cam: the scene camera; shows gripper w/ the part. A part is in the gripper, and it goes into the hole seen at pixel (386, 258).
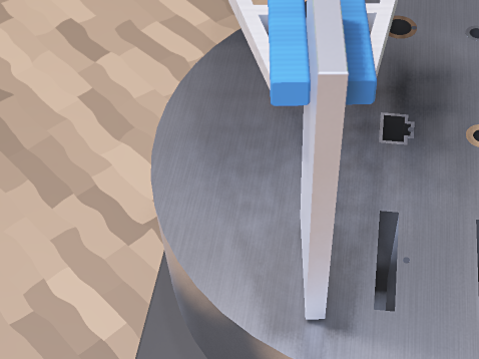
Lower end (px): [311, 265]
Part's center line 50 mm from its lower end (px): [318, 155]
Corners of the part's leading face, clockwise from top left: [300, 215], [317, 215], [324, 319], [305, 319]
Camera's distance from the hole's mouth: 23.4 cm
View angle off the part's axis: 32°
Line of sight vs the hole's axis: 36°
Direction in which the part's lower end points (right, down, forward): [-0.03, 0.56, 0.83]
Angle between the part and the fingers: 93°
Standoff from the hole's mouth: 2 mm
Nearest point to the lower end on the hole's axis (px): [387, 254]
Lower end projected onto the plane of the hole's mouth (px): [311, 269]

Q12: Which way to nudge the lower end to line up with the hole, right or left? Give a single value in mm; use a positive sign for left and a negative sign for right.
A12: -22

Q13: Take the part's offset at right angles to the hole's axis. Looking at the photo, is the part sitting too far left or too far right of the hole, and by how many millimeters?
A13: Too far left, 22 mm

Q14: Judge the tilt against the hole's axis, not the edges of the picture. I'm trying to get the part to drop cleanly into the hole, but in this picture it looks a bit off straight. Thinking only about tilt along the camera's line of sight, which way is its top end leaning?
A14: Toward the camera

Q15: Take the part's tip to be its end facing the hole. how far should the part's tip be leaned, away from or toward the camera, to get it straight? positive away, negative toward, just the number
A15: -3°

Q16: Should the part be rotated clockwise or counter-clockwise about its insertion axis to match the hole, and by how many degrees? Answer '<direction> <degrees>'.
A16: clockwise 9

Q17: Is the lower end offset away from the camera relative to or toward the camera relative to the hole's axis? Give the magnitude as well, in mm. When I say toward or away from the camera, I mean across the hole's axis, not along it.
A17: Toward, 7 mm

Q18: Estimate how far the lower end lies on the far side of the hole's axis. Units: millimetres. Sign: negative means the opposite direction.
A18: -7

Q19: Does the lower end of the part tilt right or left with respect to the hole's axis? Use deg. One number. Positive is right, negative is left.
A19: -1

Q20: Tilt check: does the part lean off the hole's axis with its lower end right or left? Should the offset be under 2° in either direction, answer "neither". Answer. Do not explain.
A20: neither
